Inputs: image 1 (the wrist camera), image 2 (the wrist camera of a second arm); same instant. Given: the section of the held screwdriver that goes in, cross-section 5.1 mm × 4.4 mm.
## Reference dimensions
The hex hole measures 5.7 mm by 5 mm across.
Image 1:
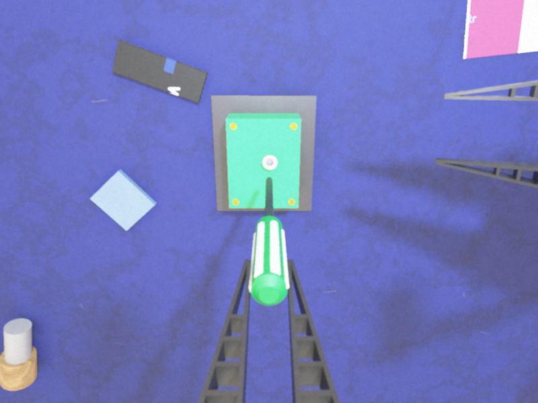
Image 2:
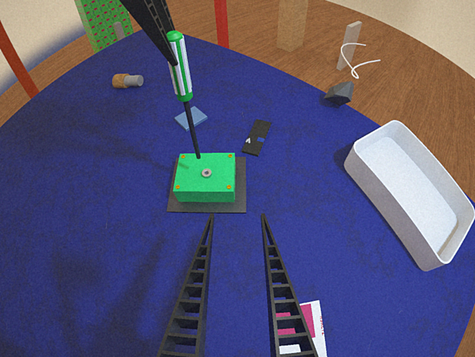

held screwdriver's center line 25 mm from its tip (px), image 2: [195, 142]
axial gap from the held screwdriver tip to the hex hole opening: 28.7 mm
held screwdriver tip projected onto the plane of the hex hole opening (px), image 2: [202, 172]
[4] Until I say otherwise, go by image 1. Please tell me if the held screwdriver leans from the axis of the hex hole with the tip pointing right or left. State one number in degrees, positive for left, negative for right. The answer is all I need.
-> -0.1
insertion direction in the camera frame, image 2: [0.03, 0.53, 0.85]
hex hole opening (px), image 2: [206, 172]
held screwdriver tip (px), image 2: [198, 157]
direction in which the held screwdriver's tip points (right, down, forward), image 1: [0.00, -0.34, 0.94]
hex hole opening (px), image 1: [269, 162]
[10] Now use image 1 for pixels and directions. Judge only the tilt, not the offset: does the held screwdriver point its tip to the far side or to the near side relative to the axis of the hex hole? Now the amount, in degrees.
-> 1.3° to the far side
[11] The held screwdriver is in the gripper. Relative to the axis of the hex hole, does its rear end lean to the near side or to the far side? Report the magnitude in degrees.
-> 1.3° to the near side
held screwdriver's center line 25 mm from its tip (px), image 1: [269, 190]
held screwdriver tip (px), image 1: [269, 179]
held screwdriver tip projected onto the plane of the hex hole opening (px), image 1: [269, 168]
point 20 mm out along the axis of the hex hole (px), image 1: [270, 169]
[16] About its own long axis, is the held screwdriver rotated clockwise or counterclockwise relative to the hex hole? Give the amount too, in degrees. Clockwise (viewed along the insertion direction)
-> Can't tell exactly from this view: probably between 14.0° clockwise and 24.0° counterclockwise. I'd look again from closer, or from another side.
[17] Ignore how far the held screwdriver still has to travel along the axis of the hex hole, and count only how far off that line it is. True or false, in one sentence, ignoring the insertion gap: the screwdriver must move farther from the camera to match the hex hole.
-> False, it must not move farther from the camera.
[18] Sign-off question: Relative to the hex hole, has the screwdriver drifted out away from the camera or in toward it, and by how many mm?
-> Out away from the camera, 4.7 mm
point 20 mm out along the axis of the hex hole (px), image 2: [204, 162]
